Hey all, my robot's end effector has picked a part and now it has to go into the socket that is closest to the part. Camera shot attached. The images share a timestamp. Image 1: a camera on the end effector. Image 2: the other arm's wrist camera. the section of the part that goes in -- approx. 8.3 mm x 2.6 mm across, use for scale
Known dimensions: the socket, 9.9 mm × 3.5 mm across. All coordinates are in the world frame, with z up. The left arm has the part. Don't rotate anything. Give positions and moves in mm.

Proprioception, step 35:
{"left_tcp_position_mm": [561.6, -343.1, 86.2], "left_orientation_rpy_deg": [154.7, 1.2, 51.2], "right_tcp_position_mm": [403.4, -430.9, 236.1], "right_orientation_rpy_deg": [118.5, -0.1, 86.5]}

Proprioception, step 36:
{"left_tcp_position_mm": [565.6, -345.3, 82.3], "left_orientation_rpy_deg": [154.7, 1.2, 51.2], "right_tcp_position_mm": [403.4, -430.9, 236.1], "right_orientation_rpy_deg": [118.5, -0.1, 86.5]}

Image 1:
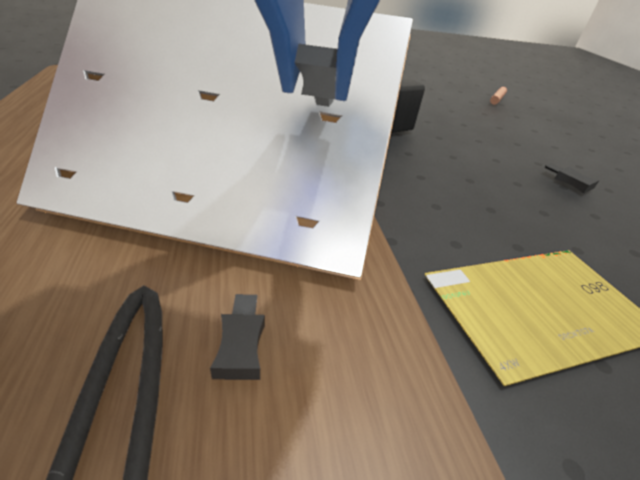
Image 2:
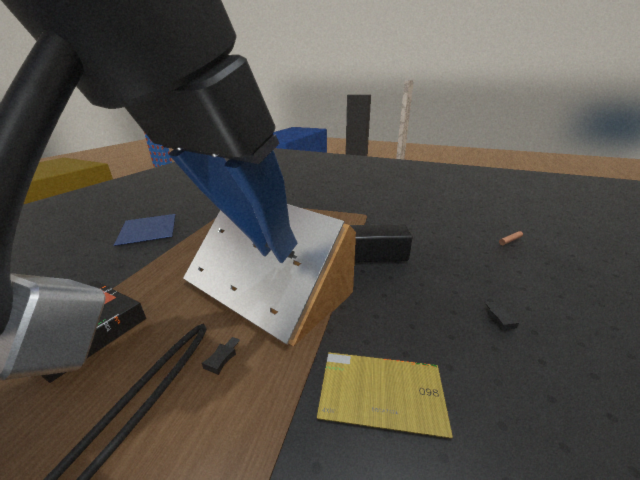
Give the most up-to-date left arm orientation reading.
[154.7, 1.2, 51.2]
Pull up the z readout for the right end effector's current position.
236.1 mm
